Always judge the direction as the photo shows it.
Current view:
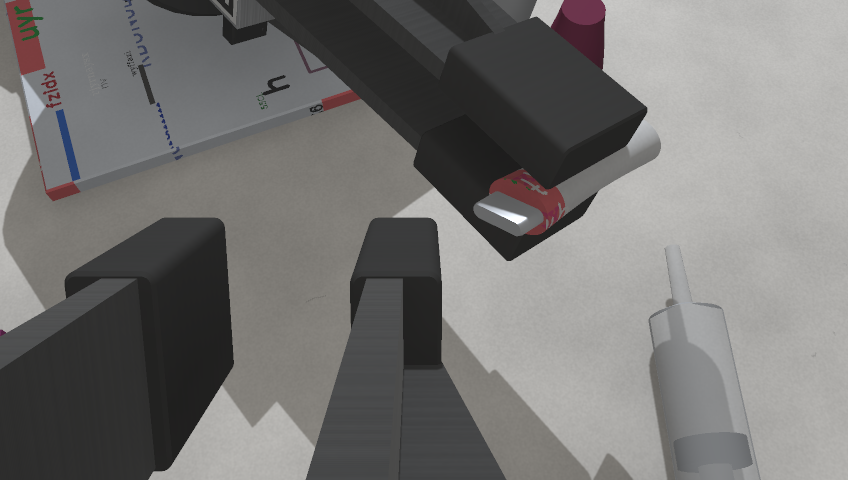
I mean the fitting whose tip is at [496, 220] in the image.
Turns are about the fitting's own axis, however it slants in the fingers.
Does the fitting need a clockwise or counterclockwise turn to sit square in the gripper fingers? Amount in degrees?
25° clockwise
